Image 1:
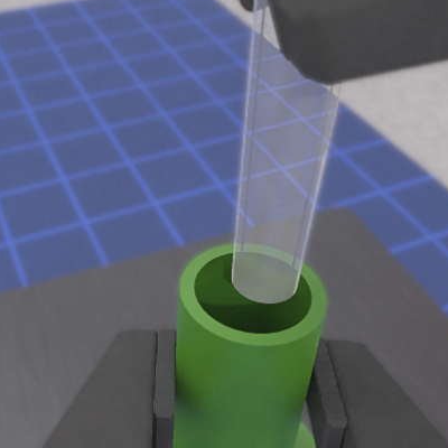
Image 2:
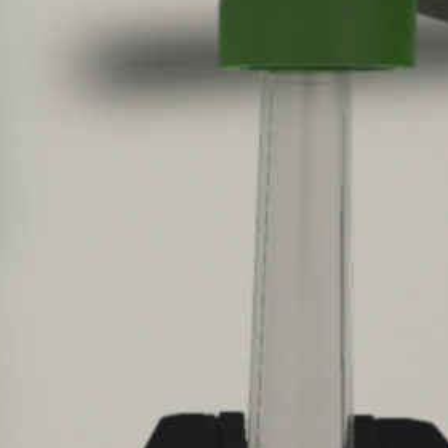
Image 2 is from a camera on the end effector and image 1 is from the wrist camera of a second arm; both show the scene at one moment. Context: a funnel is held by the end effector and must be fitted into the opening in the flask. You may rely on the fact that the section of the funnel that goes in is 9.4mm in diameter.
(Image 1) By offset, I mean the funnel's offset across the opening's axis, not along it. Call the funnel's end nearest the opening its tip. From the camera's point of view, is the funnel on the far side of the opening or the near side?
The far side
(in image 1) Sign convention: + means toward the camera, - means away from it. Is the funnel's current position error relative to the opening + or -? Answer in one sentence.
The error is -.
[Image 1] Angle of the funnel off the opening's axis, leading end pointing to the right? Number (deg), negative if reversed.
0
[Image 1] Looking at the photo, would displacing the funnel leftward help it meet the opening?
Yes
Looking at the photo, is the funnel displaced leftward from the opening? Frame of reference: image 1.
No
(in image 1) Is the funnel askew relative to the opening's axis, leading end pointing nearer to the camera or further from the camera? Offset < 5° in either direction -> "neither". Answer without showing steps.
neither
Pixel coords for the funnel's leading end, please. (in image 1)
[264, 280]
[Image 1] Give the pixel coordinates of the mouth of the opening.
[252, 289]
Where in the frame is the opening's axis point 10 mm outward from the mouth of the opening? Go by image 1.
[262, 220]
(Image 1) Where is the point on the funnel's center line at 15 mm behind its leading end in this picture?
[280, 171]
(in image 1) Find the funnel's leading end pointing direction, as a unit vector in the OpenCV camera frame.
[-0.02, 0.83, 0.56]
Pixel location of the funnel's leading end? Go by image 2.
[306, 73]
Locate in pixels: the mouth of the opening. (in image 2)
[315, 68]
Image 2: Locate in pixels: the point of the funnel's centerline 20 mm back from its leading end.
[302, 308]
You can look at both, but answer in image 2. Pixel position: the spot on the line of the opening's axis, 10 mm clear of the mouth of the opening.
[312, 185]
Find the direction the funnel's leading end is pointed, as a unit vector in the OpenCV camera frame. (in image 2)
[0.01, -1.00, -0.06]
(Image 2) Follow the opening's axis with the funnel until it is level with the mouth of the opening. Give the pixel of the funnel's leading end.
[306, 67]
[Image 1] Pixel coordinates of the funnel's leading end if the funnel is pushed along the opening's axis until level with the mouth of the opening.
[263, 283]
